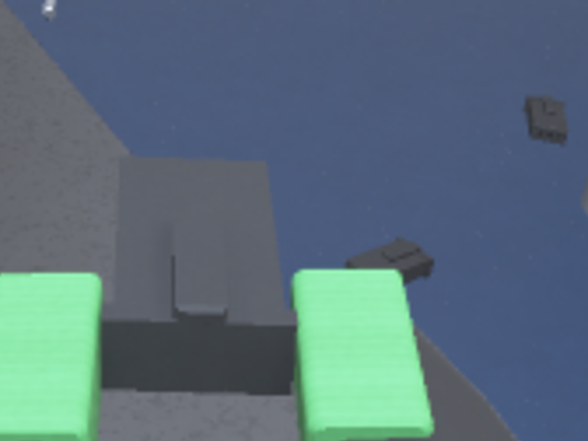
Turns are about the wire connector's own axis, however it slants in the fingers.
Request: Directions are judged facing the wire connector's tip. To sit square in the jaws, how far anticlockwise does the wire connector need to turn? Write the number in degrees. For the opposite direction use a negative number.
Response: -4.3
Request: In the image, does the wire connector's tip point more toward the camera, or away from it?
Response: Away
